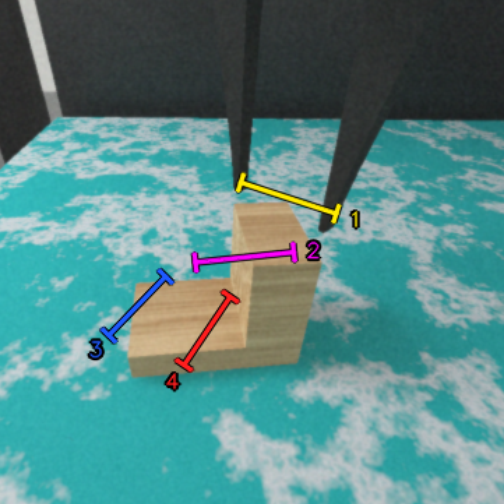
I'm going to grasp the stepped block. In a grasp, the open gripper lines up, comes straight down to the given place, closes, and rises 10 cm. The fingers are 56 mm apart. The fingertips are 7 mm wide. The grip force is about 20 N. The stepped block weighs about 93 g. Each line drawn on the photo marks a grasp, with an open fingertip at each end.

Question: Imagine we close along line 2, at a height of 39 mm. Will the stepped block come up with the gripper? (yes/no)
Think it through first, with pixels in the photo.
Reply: Open fingertips: [195, 262] and [293, 252]
Way in: clear.
The fingers overlap it by 27 mm from their tips.
Width at the pads: 28 mm
Once gripped, the pads press on it head-on.
Weight: about 93 g
Center of mass: [239, 296], 22 mm horizontally from the middle of where it's gripped
The pads can hold that.
Answer: yes
